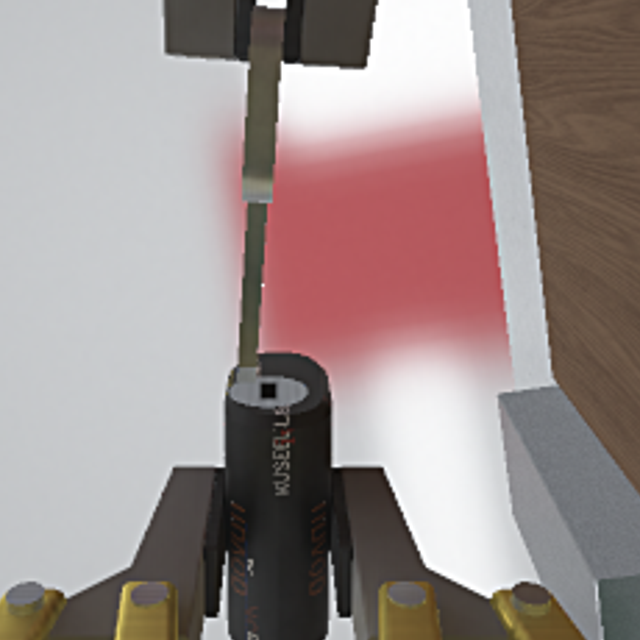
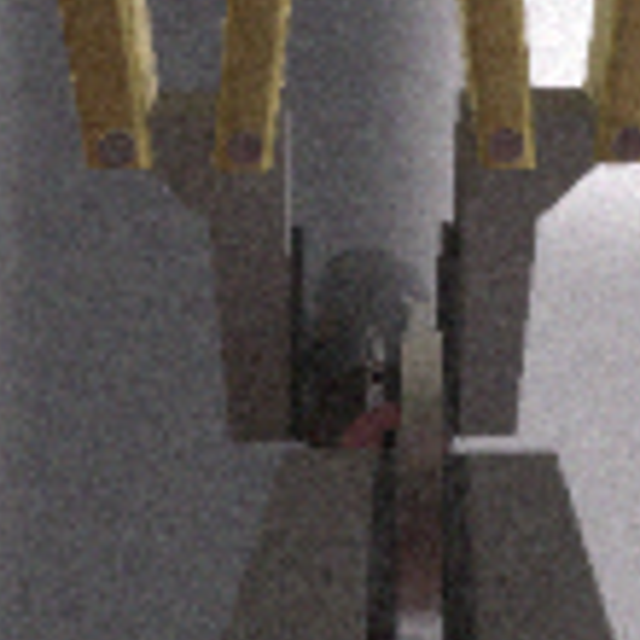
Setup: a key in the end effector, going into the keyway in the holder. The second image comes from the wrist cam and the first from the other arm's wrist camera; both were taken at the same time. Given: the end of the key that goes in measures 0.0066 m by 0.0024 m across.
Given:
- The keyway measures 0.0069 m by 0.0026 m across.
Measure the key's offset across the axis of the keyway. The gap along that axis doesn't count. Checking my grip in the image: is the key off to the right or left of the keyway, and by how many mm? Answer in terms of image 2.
Right, 5 mm
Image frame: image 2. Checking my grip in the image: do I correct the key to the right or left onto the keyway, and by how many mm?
Left, 5 mm
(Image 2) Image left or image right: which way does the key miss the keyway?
Image right
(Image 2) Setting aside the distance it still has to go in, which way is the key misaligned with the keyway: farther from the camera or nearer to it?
Nearer
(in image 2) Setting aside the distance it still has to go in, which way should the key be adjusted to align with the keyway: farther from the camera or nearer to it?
Farther
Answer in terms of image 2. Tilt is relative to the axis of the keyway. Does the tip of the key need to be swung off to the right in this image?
No.
